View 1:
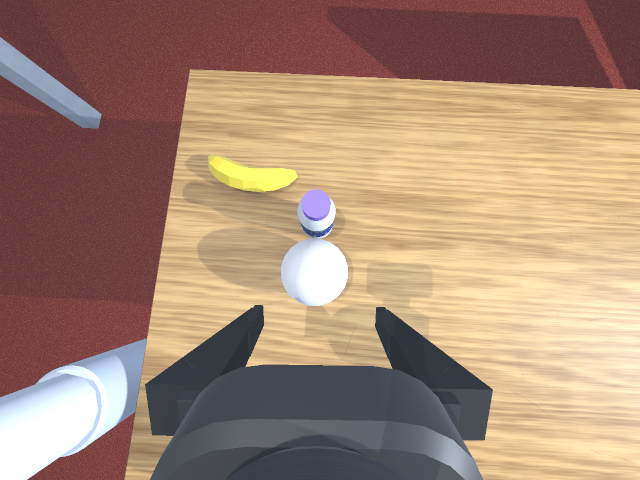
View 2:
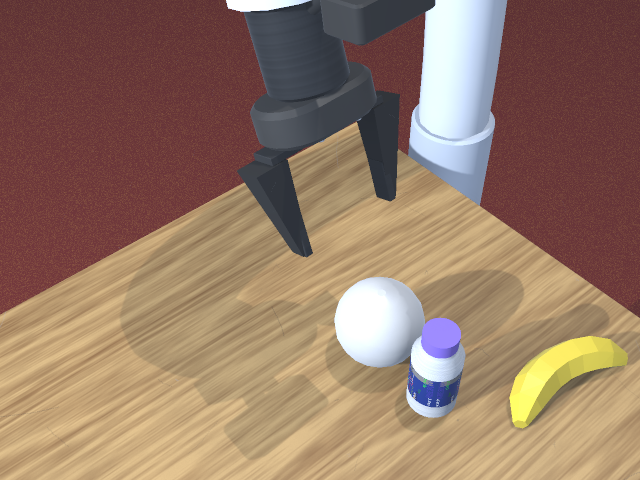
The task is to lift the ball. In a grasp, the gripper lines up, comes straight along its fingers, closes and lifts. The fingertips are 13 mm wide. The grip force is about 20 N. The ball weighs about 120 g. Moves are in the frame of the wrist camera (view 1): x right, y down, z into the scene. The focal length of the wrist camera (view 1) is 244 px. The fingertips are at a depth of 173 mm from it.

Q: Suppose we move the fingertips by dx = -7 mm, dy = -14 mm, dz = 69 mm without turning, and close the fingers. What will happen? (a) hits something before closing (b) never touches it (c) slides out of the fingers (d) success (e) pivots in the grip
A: c

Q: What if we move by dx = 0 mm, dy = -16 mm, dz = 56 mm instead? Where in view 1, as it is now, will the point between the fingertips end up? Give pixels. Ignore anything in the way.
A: (319, 280)

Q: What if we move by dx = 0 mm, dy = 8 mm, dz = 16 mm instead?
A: (319, 320)
